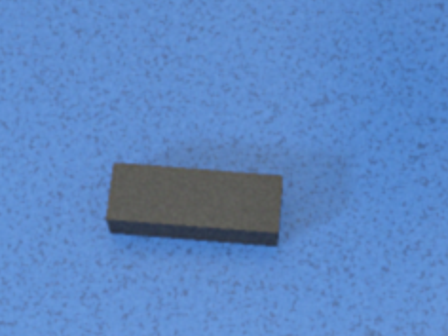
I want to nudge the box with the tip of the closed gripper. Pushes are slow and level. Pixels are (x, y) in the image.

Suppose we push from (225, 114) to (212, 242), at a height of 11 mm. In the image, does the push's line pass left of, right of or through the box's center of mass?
Right of it

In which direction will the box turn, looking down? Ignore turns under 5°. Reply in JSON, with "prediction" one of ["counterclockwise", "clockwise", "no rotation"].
{"prediction": "clockwise"}
